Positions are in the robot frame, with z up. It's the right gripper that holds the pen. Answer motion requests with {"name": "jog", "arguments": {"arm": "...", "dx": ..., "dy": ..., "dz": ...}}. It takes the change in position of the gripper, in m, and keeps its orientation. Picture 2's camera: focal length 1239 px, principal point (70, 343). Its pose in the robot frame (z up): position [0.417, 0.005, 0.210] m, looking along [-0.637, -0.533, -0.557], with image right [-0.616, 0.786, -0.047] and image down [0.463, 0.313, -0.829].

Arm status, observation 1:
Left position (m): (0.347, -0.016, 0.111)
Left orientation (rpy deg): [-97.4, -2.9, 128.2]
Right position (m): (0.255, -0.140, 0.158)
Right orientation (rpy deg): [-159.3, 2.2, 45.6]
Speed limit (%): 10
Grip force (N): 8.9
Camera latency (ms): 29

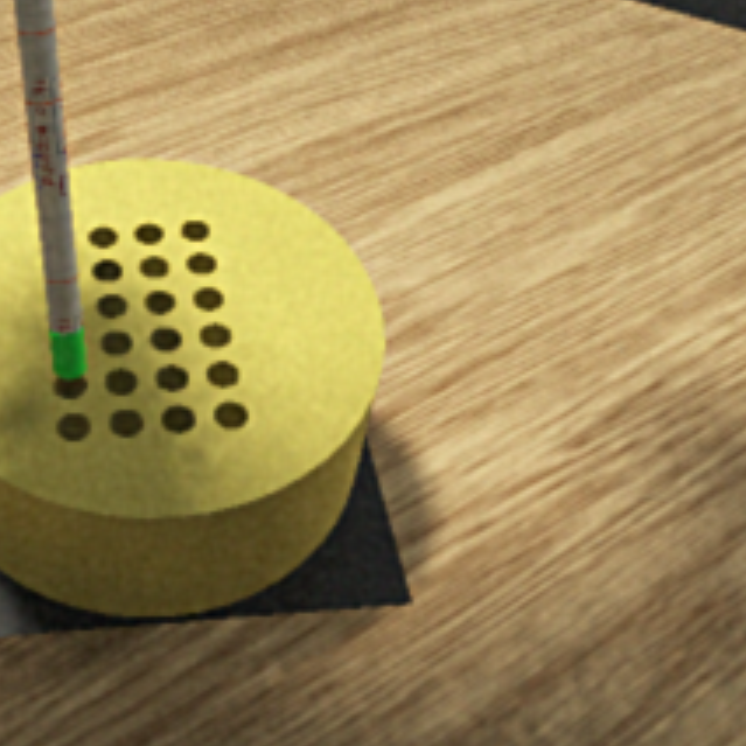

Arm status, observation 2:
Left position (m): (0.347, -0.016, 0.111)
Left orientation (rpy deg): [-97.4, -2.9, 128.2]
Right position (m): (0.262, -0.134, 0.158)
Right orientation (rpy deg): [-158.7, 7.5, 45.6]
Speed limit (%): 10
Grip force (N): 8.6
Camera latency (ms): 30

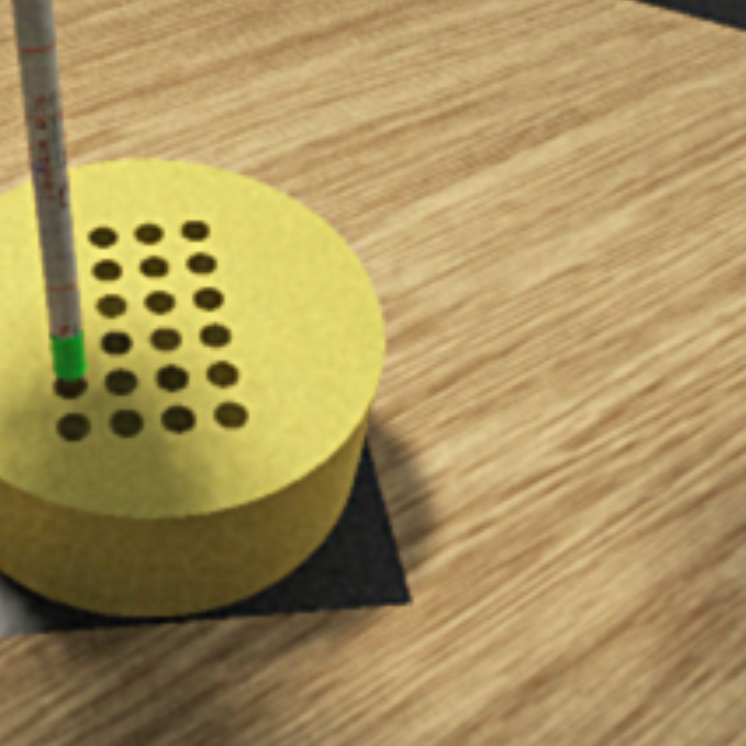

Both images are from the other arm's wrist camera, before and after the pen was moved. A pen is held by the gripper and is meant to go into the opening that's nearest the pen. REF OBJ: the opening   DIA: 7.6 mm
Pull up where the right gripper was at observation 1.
(0.255, -0.140, 0.158)

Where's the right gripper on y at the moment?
-0.134 m

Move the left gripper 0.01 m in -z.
{"name": "jog", "arguments": {"arm": "left", "dx": 0.000, "dy": 0.000, "dz": -0.010}}
